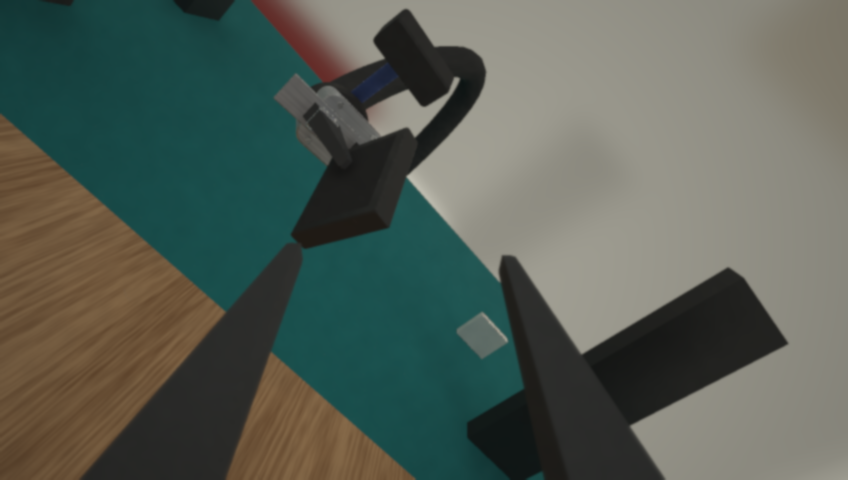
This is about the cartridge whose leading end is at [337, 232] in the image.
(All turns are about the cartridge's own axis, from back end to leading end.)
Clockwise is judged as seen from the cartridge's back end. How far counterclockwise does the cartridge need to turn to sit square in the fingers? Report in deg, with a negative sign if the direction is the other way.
-13.1
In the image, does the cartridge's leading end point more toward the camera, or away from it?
toward
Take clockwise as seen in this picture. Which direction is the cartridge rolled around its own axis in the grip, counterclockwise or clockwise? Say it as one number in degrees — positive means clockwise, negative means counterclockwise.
13.1
